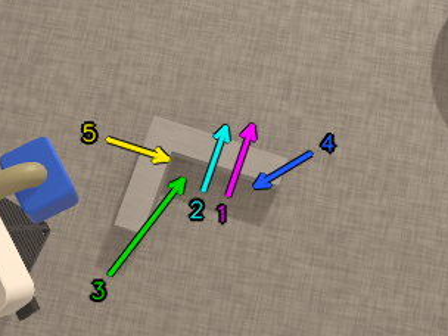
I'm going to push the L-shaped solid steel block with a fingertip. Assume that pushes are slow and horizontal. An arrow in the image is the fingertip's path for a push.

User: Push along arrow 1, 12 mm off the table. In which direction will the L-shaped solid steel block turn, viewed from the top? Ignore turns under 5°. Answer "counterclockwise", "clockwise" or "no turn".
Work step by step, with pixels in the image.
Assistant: The push goes from [228, 195] to [252, 126].
In the image, it goes mostly up.
The center of mass is at [189, 166].
The push's line passes right of the center of mass.
Pushing up, right of the center of mass, turns it counterclockwise.
Answer: counterclockwise
